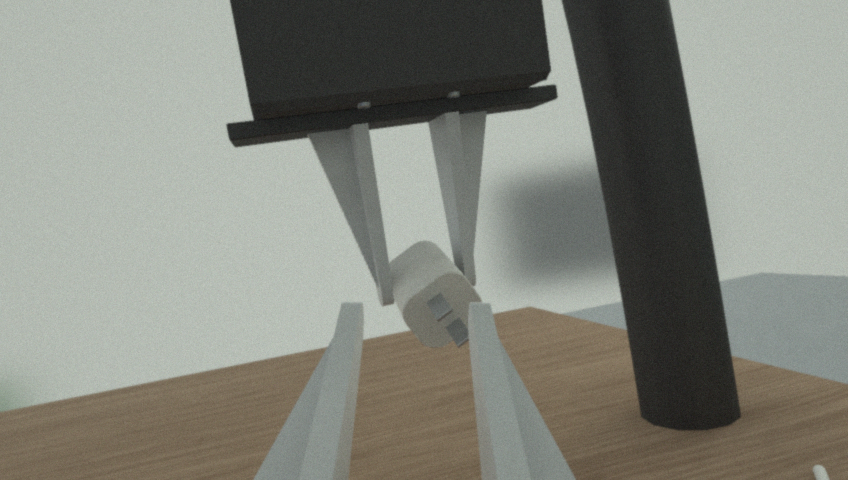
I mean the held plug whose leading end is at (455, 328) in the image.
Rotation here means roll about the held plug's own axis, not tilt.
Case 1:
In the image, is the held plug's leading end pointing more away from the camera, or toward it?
toward
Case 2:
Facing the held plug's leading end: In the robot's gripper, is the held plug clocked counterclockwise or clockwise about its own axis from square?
counterclockwise
